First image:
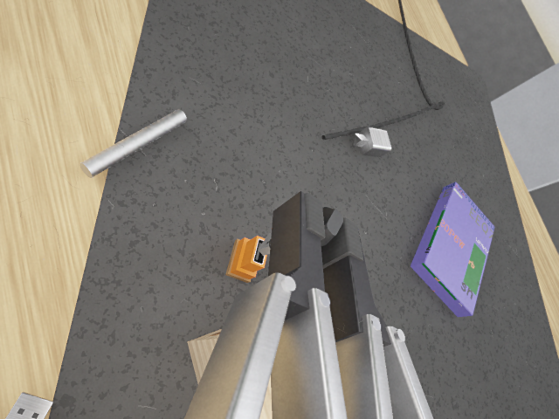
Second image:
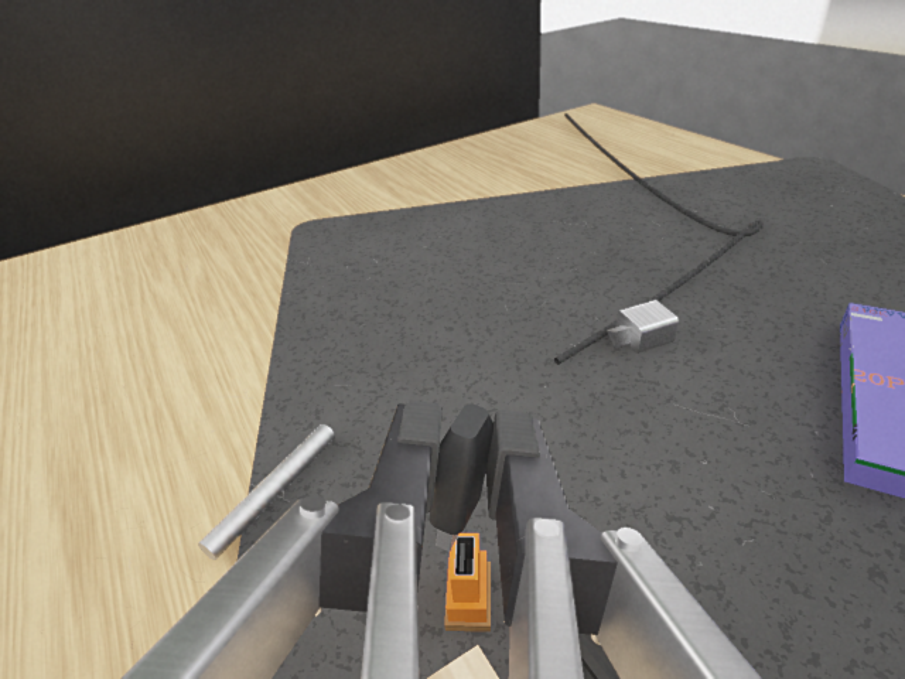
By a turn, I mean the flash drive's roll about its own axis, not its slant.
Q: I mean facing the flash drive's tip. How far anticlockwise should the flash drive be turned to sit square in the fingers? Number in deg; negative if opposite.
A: -22
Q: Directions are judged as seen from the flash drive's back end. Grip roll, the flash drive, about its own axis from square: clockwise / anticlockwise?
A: Clockwise
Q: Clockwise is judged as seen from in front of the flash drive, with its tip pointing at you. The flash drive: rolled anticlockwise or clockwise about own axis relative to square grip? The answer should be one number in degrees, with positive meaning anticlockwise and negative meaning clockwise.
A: 22
